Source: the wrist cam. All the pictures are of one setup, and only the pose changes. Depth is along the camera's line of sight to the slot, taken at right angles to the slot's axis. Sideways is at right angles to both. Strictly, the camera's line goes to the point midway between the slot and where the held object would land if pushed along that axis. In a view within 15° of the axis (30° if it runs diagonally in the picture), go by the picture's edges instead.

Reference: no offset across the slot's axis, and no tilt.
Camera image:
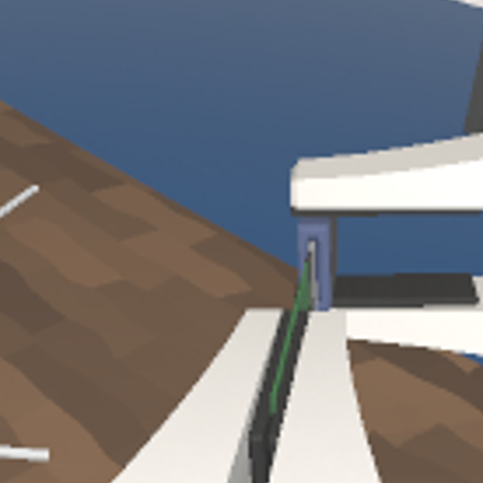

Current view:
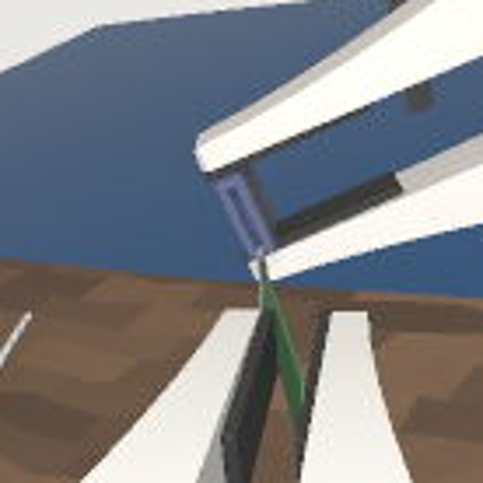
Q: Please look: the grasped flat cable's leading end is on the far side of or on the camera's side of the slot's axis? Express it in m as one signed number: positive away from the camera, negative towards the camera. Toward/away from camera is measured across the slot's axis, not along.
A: +0.0069

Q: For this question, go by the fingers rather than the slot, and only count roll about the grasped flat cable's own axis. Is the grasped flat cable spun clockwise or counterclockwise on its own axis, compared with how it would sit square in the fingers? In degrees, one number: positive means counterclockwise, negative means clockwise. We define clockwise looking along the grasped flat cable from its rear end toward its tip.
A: +0.5

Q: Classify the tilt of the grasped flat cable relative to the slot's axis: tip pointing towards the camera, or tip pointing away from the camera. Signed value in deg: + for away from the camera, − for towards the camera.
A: +2.3

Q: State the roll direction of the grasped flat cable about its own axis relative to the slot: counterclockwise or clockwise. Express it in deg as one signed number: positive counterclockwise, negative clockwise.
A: -21.7

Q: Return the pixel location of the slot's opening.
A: [245, 218]

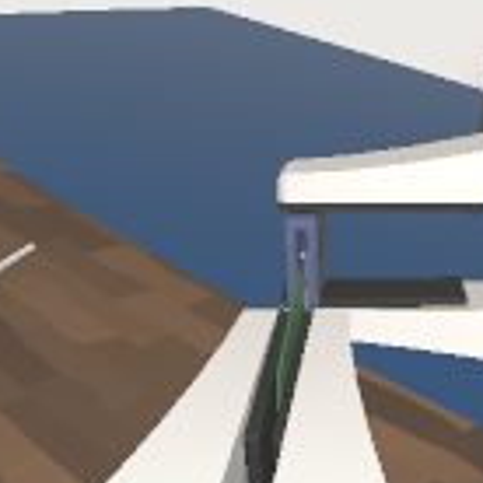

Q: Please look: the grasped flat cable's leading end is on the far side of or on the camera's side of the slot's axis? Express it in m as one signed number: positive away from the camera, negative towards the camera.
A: +0.0033

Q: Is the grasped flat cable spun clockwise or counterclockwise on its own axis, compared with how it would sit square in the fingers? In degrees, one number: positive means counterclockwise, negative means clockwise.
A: 0.0

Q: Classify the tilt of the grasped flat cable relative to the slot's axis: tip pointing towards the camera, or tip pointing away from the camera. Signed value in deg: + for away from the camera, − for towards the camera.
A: +0.8

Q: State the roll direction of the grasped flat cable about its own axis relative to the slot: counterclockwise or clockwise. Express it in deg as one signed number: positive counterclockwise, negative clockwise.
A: 0.0

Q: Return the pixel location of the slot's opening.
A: [301, 264]

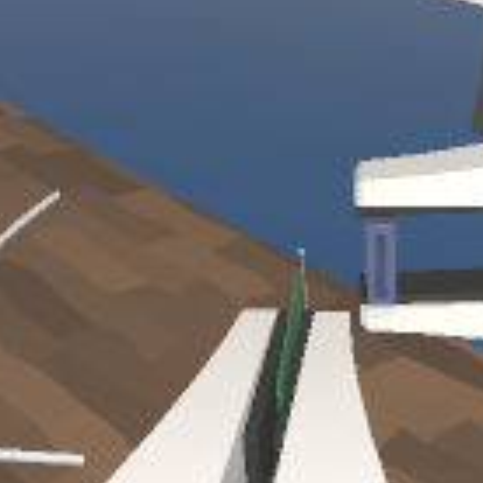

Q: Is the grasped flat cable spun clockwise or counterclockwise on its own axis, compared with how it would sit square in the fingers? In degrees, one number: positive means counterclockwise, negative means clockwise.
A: +0.1

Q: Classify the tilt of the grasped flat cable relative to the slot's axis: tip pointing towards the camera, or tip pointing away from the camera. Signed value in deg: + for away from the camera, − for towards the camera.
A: +4.0

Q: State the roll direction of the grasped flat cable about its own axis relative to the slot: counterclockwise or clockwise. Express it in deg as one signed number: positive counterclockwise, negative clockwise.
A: -1.2

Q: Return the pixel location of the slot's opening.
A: [380, 267]

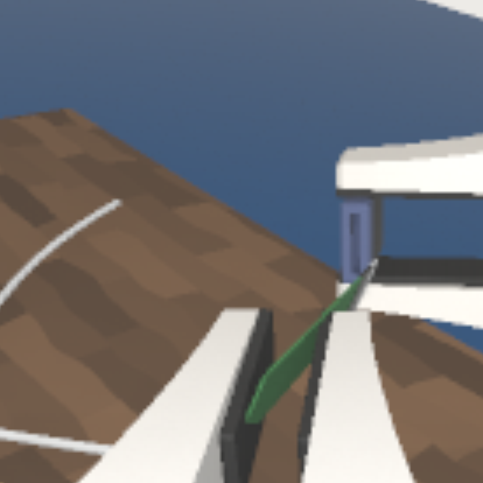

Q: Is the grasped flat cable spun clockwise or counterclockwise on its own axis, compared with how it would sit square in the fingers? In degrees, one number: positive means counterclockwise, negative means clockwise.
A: -23.7

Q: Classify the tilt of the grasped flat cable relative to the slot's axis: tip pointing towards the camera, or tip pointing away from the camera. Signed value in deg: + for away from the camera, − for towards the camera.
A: +0.3

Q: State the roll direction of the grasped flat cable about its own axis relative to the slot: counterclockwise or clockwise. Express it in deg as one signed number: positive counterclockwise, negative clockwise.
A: -22.9

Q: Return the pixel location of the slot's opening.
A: [355, 245]

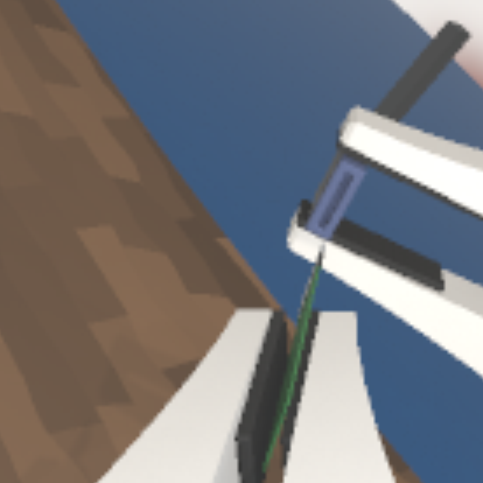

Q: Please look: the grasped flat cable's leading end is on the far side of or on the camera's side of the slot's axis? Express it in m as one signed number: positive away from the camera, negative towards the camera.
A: +0.0058

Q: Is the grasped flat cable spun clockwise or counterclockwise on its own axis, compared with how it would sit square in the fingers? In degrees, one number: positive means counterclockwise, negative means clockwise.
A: -19.3

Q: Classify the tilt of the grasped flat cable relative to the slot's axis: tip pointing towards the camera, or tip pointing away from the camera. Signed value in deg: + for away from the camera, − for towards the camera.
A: -0.1

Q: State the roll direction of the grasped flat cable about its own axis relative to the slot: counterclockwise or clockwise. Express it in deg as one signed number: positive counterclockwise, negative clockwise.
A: +8.6

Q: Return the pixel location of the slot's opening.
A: [334, 201]

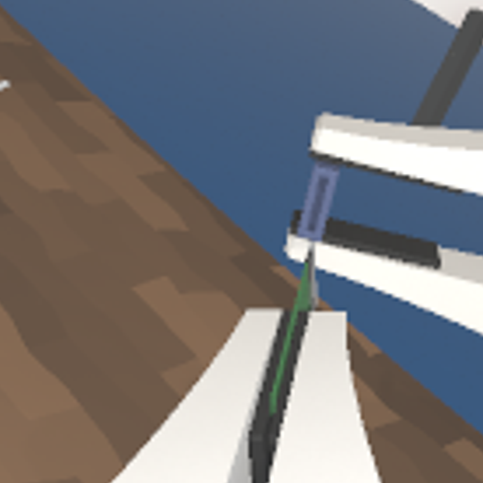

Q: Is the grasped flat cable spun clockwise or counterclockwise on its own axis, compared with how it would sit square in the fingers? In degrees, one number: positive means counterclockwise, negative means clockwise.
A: 0.0

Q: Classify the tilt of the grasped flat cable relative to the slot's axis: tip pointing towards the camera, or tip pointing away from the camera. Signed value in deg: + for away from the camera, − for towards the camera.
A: 0.0

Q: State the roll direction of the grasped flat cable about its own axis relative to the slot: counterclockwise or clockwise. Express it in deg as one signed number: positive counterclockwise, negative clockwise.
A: +15.1

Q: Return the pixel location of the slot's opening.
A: [317, 205]
